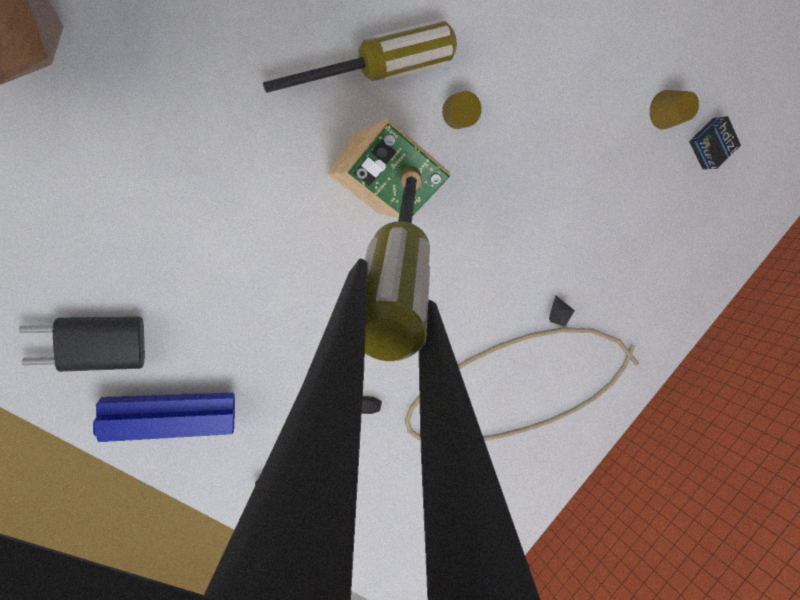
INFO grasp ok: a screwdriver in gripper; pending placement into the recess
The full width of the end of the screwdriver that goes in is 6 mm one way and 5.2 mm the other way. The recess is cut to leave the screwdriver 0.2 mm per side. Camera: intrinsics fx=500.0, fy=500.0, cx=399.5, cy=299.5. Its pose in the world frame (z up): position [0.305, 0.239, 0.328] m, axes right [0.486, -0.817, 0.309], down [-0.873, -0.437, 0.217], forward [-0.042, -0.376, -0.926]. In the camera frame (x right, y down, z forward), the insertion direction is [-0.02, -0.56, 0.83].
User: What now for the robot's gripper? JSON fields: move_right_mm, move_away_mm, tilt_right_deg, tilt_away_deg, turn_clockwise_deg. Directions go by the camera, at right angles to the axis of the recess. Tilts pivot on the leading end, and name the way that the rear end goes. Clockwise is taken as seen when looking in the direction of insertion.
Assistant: {"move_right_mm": 0.0, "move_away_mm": 3.6, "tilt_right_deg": 6, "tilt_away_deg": -2, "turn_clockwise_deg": 5}

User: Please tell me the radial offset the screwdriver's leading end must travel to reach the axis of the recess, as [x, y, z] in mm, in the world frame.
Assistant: [-2.5, -2.4, -1.1]

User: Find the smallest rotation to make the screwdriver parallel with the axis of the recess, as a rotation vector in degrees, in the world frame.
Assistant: [3, 5, 1]

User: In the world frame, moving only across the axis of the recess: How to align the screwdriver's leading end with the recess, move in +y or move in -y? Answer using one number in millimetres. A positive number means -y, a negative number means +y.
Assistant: 2

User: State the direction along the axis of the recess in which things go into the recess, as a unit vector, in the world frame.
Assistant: [0.44, -0.05, -0.89]

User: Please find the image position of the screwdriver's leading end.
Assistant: (411, 181)

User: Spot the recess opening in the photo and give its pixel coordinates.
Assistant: (411, 181)

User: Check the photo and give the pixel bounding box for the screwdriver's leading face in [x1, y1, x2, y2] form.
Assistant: [405, 176, 416, 186]

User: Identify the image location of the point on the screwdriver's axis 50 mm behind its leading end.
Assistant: (403, 229)

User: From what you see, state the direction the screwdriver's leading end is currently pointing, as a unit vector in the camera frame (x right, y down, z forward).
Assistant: [0.08, -0.59, 0.80]

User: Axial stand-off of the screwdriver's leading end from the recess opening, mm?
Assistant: 9 mm

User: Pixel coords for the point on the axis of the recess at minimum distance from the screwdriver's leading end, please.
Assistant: (412, 188)

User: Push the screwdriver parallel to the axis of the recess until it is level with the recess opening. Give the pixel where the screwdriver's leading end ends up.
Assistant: (410, 174)
